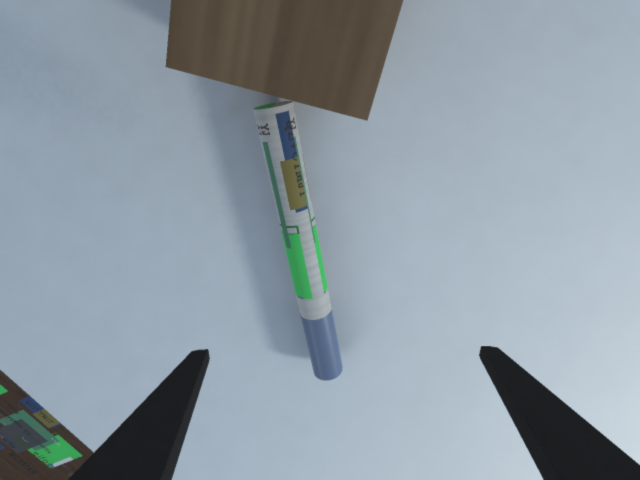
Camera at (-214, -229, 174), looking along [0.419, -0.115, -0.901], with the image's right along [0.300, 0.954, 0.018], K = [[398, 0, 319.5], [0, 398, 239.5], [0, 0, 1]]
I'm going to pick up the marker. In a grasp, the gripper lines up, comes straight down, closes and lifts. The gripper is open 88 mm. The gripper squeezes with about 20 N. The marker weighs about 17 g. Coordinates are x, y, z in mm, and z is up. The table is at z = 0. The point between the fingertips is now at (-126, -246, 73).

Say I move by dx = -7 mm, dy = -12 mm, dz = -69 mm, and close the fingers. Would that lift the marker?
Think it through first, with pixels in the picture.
Open fingertips: (213, 248) and (398, 247)
Their height above the table: 5 mm
Way in: clear.
The fingers overlap it by 11 mm from their tips.
Width at the pads: 16 mm
Once gripped, the pads press on it about 10° from head-on.
Weight: about 17 g
Center of mass: (305, 259), 4 mm horizontally from the middle of where it's gripped
The pads can hold that.
Answer: Yes

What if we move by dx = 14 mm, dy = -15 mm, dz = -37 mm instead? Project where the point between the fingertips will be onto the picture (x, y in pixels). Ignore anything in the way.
(314, 326)

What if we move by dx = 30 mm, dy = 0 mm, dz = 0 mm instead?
(368, 414)
